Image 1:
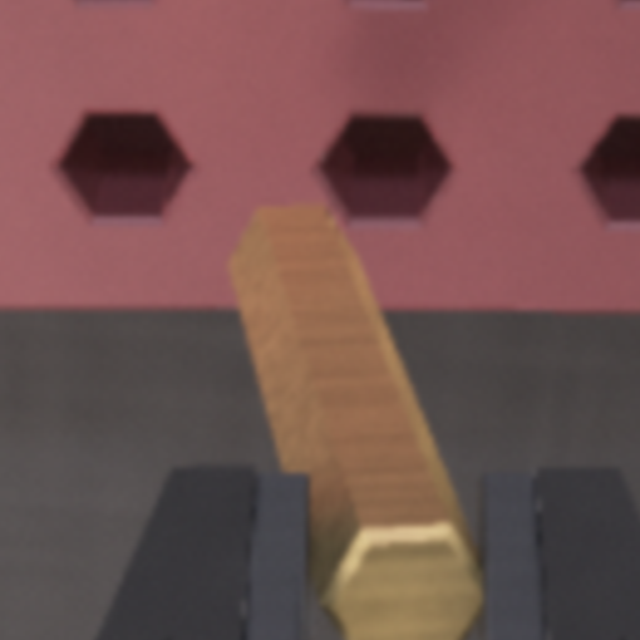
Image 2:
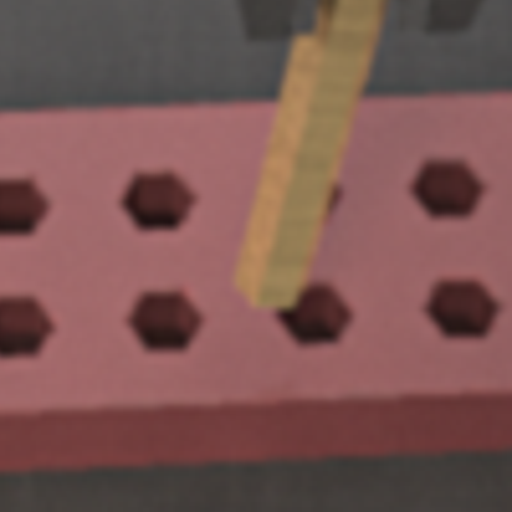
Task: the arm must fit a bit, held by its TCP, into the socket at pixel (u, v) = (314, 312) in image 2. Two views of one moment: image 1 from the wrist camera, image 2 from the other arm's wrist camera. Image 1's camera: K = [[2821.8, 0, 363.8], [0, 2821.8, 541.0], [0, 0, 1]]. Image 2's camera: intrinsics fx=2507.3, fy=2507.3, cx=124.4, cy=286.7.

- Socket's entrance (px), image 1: (385, 171)
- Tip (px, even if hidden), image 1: (292, 257)
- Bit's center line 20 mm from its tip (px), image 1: (330, 371)
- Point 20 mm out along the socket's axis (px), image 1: (384, 336)
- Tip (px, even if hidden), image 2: (269, 285)
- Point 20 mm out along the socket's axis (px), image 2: (328, 223)
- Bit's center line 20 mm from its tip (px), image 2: (304, 157)
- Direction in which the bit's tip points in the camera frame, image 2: [-0.13, 0.63, 0.76]
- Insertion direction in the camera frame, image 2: [0.00, 0.46, 0.89]
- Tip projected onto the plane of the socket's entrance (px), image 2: (264, 324)
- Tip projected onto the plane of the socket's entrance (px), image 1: (296, 186)

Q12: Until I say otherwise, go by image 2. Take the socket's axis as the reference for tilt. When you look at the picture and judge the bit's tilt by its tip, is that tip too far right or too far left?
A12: The tip is too far left.

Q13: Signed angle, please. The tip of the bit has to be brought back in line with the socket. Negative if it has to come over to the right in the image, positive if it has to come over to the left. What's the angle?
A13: -5°

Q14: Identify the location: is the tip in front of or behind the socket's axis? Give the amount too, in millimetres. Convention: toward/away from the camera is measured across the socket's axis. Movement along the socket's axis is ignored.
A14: 2 mm in front

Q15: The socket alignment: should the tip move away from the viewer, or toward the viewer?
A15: Away

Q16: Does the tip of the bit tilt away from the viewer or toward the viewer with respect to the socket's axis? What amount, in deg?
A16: 13 deg toward

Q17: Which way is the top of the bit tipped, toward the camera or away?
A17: away

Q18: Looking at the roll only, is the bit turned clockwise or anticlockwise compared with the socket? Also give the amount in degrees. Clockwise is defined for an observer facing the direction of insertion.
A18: 0 deg

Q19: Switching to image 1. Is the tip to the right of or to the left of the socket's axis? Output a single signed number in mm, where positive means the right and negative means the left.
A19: -6

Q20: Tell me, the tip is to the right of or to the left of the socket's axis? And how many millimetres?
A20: 6 mm left
